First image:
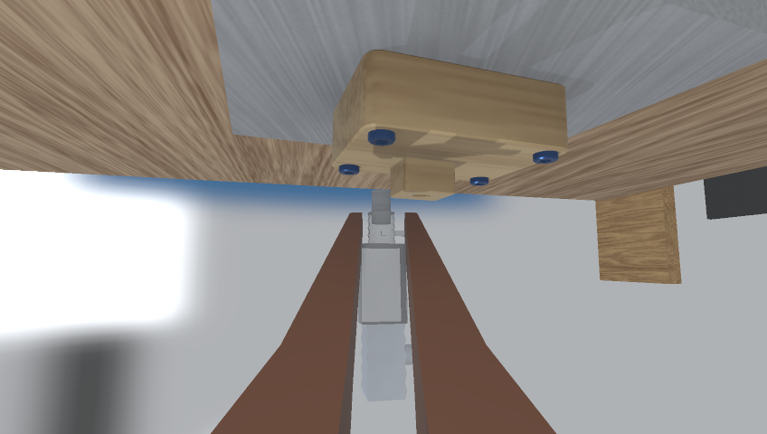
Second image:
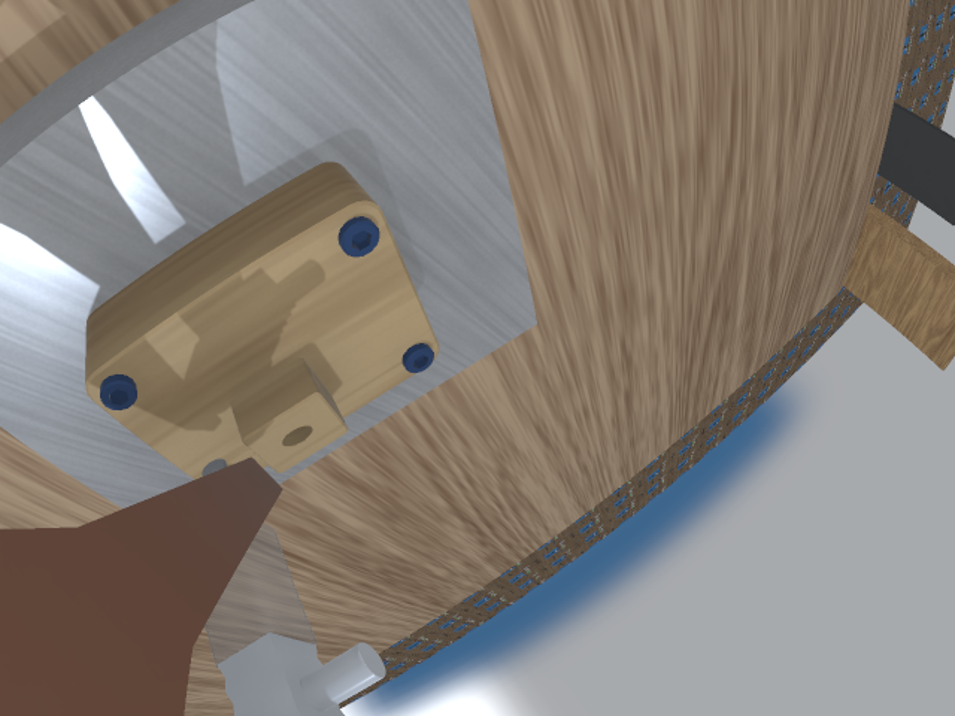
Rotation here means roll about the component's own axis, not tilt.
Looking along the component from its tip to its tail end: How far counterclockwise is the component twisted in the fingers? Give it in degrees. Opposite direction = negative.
+11
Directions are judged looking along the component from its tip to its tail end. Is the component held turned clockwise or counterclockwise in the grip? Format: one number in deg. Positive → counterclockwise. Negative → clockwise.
+11
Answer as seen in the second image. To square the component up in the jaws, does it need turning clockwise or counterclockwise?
counterclockwise
